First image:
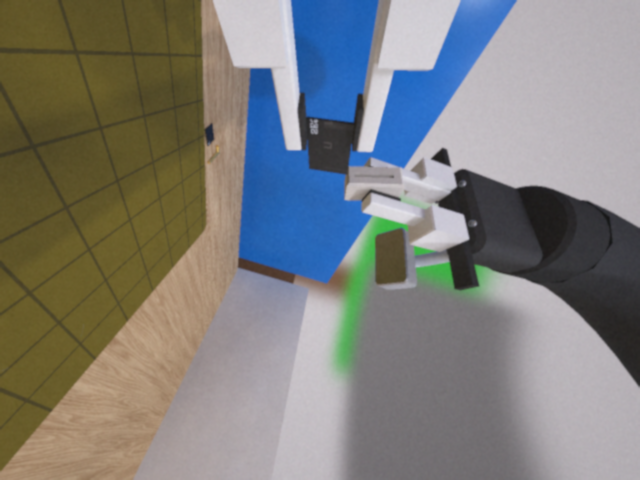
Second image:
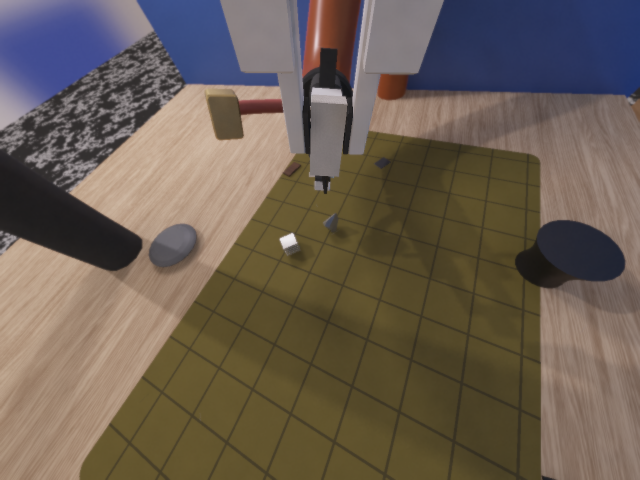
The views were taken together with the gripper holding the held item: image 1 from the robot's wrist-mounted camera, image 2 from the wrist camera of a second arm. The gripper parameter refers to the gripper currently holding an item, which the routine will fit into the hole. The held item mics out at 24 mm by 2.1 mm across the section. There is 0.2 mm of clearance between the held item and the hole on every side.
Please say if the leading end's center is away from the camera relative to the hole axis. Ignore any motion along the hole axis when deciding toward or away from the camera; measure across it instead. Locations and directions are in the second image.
Yes
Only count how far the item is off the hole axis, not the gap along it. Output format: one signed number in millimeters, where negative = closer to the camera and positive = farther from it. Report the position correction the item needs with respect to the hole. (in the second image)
-28.7
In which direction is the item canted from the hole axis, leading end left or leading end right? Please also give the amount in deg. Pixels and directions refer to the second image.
Left, 4 degrees
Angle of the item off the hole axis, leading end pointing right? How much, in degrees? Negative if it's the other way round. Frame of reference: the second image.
-4
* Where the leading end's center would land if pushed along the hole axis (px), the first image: (328, 173)
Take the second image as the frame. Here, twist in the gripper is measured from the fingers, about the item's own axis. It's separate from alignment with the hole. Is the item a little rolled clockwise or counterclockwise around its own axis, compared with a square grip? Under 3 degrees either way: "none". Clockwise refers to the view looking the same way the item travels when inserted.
Clockwise
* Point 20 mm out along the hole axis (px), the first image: (382, 149)
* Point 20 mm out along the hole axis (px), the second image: (325, 122)
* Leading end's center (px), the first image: (328, 170)
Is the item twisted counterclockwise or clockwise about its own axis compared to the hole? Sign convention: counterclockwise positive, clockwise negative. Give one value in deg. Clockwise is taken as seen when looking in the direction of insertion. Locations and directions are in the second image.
-10
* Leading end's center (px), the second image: (323, 178)
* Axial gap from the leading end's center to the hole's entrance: 2.3 mm
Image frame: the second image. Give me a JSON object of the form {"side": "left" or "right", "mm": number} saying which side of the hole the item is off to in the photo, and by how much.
{"side": "left", "mm": 1.1}
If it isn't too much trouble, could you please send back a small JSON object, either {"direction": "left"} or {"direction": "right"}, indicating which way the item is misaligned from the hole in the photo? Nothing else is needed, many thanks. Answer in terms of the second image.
{"direction": "left"}
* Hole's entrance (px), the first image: (374, 175)
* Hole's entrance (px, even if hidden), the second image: (325, 133)
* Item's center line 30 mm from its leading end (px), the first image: (329, 124)
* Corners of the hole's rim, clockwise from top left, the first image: (354, 173), (393, 174), (393, 177), (354, 176)
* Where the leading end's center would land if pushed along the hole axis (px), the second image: (323, 180)
